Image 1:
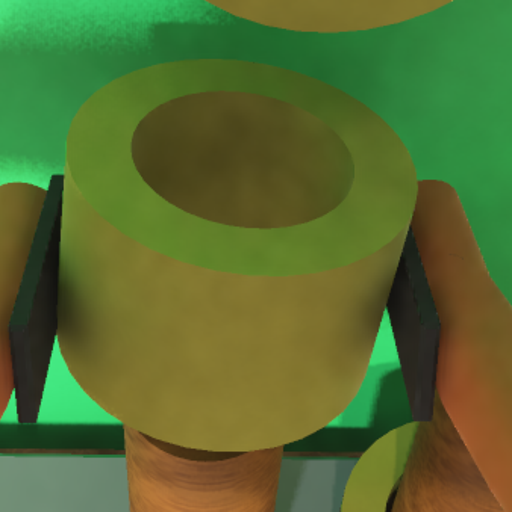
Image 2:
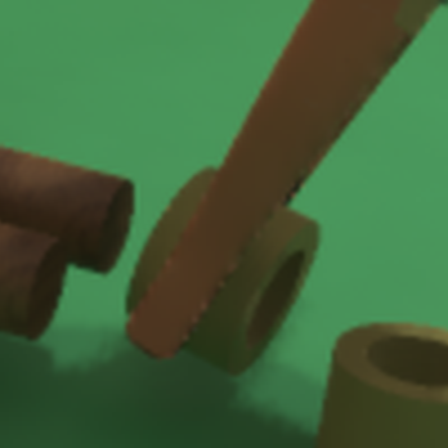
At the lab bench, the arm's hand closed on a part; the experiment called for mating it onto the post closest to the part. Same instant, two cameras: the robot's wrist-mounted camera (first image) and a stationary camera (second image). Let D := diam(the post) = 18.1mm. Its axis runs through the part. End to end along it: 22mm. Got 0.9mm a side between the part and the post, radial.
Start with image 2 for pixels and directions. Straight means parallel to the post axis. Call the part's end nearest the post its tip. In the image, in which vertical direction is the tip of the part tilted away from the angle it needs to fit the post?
Up
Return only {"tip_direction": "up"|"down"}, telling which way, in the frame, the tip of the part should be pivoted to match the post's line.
{"tip_direction": "down"}
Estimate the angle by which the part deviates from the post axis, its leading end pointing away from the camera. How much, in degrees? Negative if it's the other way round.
0.7
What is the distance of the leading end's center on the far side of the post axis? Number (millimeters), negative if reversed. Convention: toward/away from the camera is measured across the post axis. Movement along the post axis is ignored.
-0.5
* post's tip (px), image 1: (206, 382)
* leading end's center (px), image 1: (213, 326)
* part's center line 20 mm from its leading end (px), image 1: (240, 168)
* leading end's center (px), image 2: (171, 243)
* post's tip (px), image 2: (116, 227)
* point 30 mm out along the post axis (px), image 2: (273, 268)
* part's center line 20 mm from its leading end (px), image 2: (267, 295)
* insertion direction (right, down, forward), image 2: [-0.90, -0.26, 0.35]
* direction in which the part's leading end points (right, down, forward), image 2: [-0.81, -0.47, 0.34]
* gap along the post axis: 10.8 mm
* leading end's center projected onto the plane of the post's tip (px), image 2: (115, 228)
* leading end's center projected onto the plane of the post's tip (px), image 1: (211, 381)
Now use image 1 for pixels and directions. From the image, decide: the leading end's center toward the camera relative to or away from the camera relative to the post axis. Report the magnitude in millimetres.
away, 0.1 mm
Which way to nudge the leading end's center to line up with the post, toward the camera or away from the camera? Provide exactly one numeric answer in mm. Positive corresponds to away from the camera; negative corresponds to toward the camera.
-0.1
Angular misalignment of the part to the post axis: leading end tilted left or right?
left
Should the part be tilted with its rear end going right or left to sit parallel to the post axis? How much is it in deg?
left, 5.5°
